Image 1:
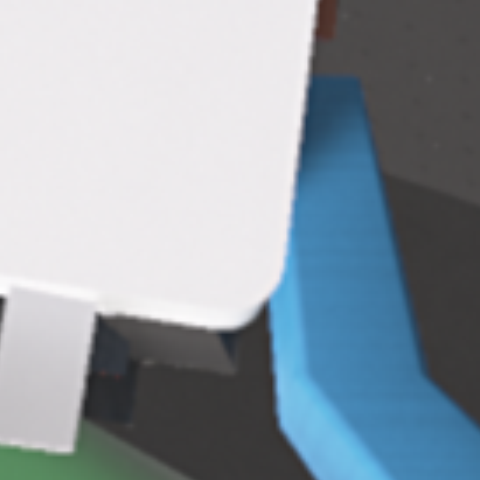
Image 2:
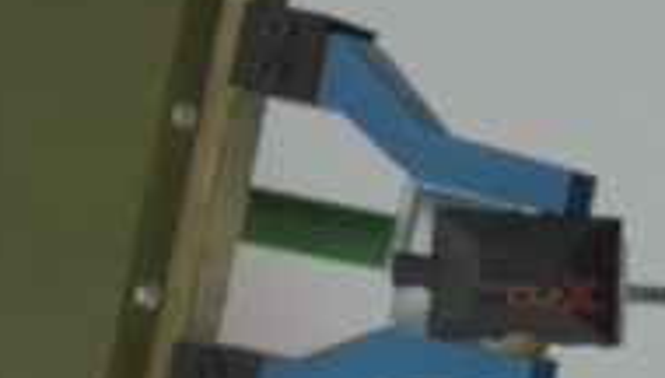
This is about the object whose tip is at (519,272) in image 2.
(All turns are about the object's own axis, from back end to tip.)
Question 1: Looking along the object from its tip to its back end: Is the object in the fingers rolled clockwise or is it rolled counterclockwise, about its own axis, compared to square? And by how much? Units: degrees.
9° counterclockwise
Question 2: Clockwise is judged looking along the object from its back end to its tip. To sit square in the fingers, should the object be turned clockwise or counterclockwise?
counterclockwise
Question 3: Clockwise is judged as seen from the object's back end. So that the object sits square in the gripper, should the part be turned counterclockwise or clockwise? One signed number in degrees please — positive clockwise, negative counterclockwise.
-9
